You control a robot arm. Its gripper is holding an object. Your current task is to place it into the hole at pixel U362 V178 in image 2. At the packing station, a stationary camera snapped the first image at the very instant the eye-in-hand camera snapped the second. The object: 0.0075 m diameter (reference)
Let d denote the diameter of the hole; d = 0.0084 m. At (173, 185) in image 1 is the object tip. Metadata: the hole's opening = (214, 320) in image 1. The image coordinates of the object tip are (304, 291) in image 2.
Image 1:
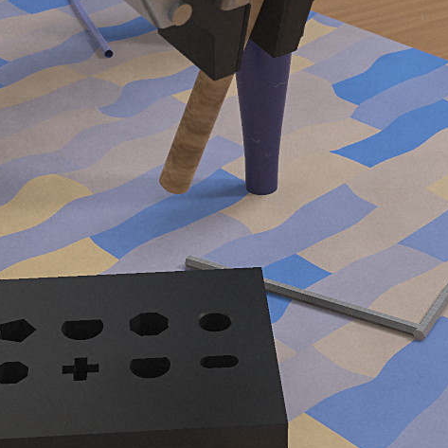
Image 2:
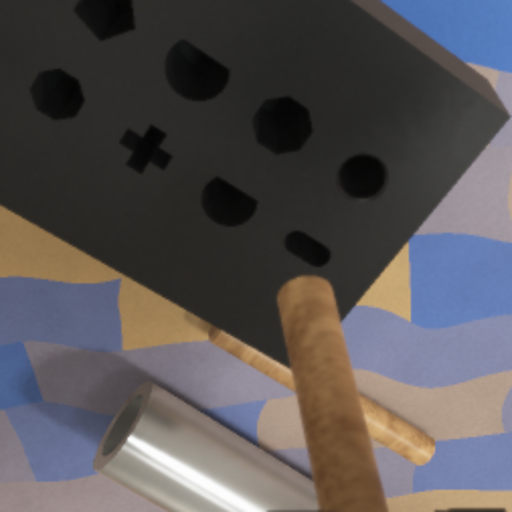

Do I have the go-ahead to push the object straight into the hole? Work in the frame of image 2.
No. Tilt the object's back end 7.7° to the left and 19.1° toward the viewer, pivoting on its tip. Shift the object 1.0 cm to the right and 0.2 cm away from the viewer. Then guide it straight in.
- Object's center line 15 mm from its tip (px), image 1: (192, 136)
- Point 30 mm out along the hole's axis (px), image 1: (212, 221)
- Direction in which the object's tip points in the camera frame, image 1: [-0.31, 0.72, 0.62]
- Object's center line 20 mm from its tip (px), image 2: (331, 413)
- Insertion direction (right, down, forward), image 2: [-0.02, -0.49, 0.87]
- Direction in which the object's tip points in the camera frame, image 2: [-0.18, -0.73, 0.66]
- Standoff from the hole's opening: 4.3 cm
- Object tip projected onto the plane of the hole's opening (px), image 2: (303, 170)
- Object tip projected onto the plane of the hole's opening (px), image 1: (179, 333)
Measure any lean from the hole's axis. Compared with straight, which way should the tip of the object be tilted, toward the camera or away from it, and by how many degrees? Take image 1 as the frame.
Toward the camera, 9.3°
